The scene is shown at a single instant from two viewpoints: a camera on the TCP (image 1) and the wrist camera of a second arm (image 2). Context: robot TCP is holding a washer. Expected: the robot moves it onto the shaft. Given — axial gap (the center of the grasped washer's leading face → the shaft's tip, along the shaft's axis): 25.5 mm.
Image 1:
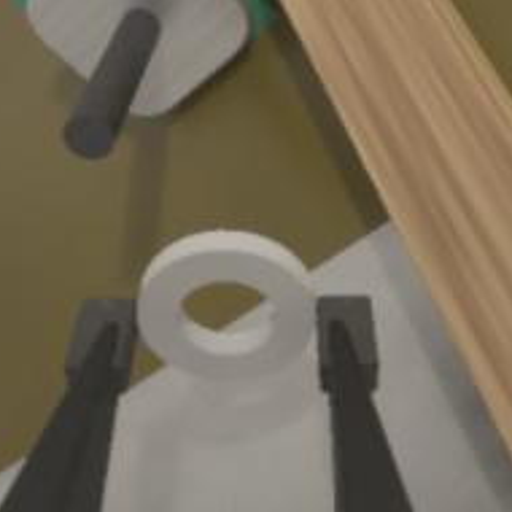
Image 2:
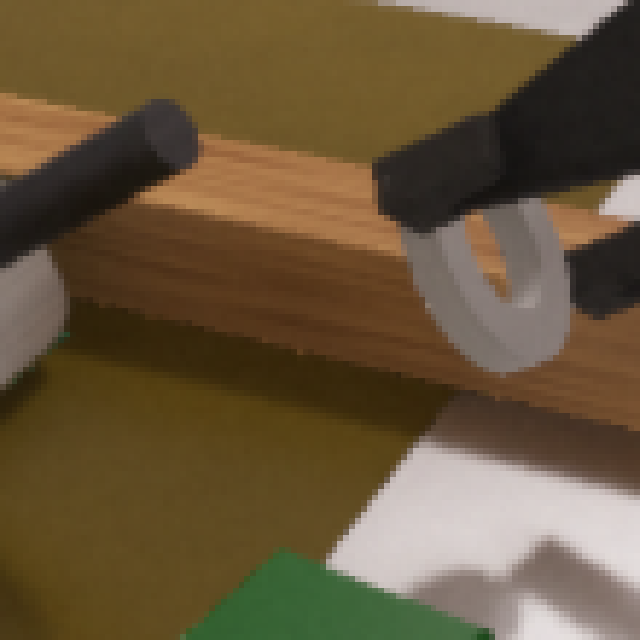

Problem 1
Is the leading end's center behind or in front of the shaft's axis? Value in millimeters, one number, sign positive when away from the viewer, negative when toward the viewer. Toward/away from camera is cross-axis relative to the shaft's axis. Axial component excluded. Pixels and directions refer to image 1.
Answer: 9
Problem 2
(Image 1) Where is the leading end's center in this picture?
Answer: (228, 298)
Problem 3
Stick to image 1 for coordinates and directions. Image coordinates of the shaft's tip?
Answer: (88, 138)
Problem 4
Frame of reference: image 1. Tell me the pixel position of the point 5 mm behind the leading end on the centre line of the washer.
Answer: (227, 316)
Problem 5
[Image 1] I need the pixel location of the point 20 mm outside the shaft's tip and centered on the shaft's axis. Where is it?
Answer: (62, 193)
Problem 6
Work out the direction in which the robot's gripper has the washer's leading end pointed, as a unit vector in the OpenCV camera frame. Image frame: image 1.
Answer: [0.00, -0.58, 0.82]
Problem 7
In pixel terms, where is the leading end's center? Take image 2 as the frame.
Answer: (469, 258)
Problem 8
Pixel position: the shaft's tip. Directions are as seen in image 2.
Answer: (172, 133)
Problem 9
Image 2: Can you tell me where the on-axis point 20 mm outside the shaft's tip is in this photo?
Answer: (274, 76)
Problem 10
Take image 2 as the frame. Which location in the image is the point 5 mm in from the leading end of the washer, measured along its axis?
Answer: (498, 245)
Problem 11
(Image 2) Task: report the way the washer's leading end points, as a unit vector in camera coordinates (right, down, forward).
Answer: [-0.79, 0.36, 0.49]
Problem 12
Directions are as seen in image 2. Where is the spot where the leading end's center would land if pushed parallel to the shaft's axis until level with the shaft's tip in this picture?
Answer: (336, 318)
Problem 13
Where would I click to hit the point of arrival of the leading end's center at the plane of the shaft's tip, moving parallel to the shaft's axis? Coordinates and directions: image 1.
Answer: (241, 220)
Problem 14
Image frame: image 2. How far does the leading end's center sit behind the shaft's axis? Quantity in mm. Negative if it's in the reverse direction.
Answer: 15
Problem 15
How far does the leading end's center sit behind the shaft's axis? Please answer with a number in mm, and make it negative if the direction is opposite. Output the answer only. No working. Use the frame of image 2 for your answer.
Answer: 15
